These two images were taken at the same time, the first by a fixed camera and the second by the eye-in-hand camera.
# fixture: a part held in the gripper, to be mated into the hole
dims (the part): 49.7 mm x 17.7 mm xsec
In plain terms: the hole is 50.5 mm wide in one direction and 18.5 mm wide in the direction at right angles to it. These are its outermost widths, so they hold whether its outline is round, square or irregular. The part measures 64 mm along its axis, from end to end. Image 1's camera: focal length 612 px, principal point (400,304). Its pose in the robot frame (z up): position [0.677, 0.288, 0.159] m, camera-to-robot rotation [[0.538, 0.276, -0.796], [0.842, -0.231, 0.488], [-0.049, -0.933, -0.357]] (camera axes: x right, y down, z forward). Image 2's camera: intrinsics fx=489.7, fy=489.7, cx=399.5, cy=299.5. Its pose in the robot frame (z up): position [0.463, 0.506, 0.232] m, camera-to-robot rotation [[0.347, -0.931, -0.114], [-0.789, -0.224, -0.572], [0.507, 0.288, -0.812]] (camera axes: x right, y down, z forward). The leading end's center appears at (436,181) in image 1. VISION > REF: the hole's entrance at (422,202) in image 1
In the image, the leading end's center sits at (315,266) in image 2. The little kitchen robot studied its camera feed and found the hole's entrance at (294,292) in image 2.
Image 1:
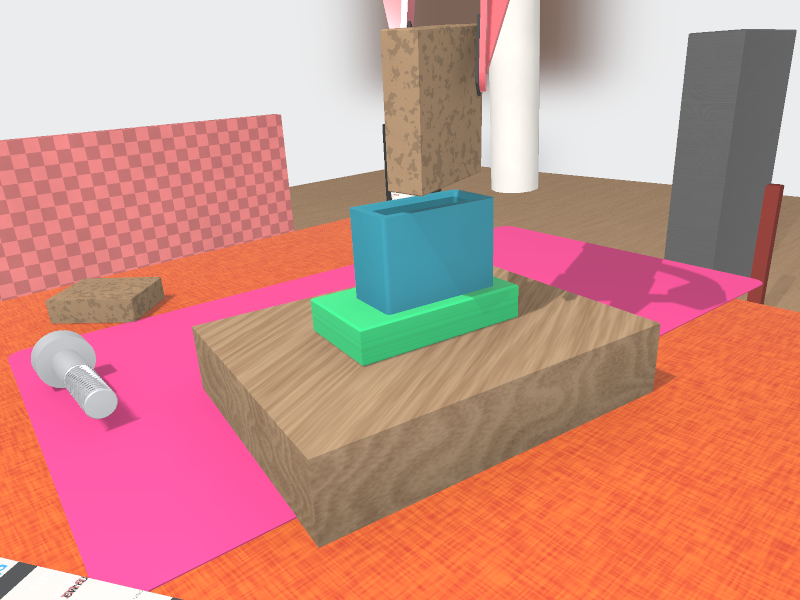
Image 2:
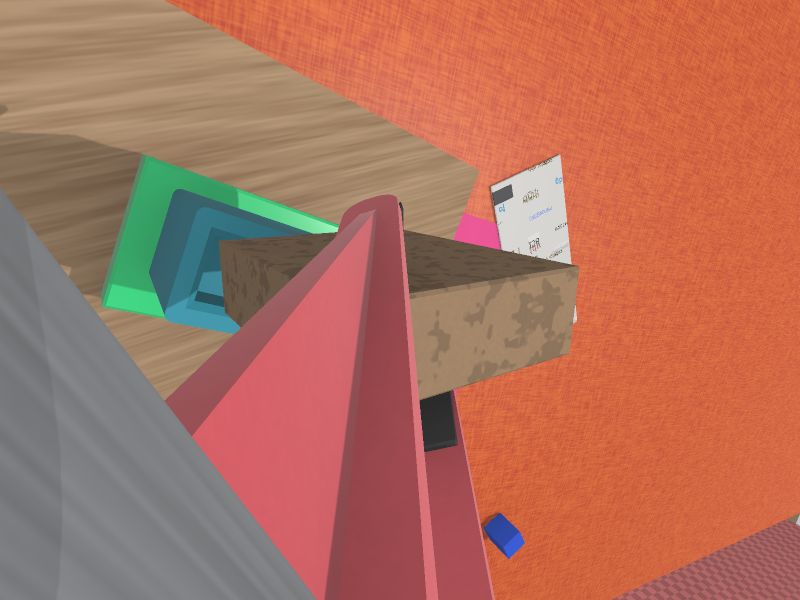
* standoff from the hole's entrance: 10.9 mm

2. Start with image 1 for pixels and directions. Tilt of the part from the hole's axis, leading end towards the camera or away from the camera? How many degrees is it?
away, 4°

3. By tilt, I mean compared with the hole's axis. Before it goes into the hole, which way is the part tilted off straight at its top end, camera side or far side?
Camera side

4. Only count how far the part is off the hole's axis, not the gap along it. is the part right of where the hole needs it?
yes
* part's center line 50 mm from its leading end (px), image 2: (427,313)
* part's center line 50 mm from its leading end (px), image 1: (435,63)
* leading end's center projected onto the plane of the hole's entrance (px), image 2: (301,257)

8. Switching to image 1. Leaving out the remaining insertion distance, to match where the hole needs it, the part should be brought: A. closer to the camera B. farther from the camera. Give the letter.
B
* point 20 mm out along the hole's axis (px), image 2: (319,313)
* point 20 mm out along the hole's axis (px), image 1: (420,159)
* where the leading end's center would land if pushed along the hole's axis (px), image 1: (437,205)
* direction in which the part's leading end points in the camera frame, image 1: [0.04, 0.90, 0.43]

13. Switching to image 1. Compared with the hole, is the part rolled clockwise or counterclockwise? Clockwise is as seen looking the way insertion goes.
counterclockwise

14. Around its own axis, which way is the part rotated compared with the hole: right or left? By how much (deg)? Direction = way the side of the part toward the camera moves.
right, 21°

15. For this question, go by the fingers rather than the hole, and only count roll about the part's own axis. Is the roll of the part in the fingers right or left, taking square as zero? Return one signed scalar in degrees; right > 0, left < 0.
-24
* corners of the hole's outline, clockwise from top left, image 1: (366,207), (453,192), (476,197), (387,214)

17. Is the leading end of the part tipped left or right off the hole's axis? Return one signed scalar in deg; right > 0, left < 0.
-1
